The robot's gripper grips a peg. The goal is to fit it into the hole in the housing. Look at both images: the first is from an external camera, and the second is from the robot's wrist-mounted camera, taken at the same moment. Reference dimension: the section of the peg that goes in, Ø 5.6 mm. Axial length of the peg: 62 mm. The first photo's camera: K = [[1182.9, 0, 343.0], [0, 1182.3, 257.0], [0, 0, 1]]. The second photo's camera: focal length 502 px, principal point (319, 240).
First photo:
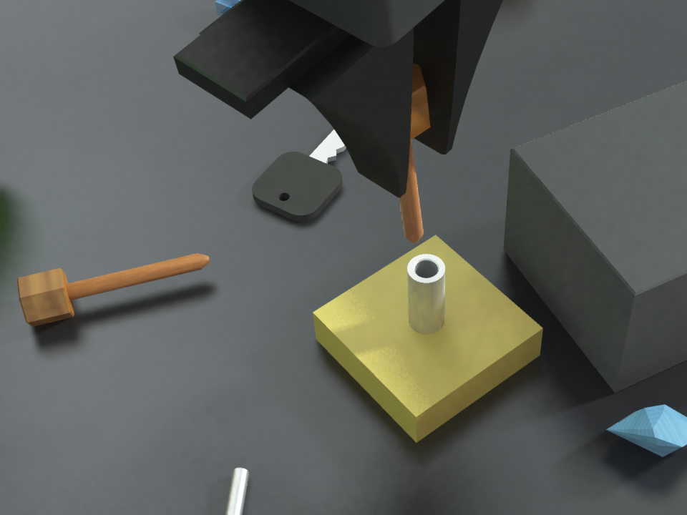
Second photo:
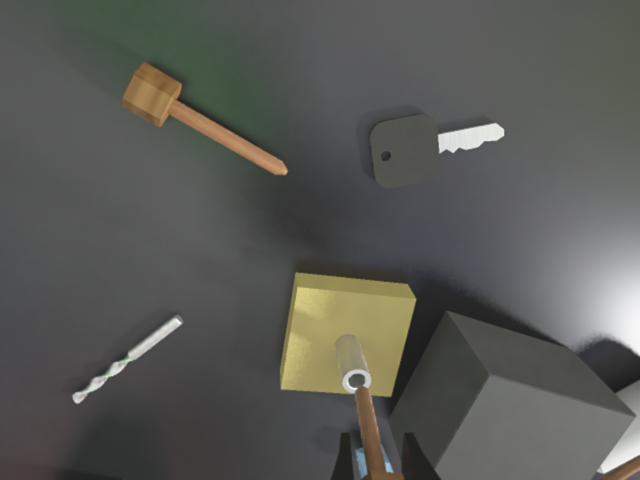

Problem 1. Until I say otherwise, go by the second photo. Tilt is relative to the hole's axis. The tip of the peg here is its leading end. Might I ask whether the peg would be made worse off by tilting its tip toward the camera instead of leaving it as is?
No
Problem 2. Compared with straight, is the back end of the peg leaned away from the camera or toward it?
Toward the camera
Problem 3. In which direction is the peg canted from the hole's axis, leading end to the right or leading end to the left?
right
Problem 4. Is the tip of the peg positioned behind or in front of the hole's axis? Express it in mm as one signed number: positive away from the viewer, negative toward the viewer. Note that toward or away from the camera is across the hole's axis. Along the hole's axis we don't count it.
-4.1
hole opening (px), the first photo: (426, 268)
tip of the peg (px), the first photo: (414, 240)
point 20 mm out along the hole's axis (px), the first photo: (426, 221)
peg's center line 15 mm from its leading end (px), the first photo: (409, 205)
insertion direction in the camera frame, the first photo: [0.06, 0.65, 0.75]
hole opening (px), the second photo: (356, 381)
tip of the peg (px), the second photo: (361, 387)
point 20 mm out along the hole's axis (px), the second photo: (366, 417)
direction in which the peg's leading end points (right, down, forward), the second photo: [-0.03, -0.33, 0.94]
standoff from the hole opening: 9.1 mm
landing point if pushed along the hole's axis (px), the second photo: (357, 372)
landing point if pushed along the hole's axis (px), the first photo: (415, 261)
